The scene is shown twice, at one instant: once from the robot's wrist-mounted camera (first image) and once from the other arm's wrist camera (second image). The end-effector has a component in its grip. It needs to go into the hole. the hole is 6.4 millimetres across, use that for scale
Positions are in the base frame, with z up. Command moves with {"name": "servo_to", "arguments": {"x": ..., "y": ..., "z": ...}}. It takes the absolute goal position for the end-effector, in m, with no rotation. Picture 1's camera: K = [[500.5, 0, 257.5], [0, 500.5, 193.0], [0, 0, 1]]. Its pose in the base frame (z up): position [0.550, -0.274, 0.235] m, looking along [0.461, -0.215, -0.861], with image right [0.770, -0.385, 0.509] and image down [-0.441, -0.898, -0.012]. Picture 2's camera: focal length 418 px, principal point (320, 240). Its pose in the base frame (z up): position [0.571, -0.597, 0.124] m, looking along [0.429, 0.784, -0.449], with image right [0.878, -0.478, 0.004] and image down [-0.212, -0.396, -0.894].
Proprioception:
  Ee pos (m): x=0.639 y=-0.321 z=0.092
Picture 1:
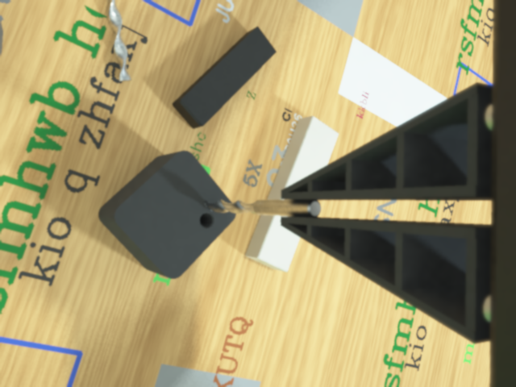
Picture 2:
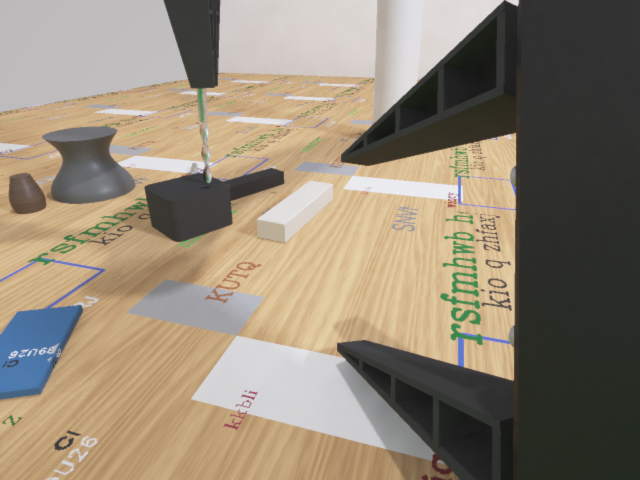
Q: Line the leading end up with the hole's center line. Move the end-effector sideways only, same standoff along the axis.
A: {"name": "servo_to", "arguments": {"x": 0.636, "y": -0.327, "z": 0.092}}
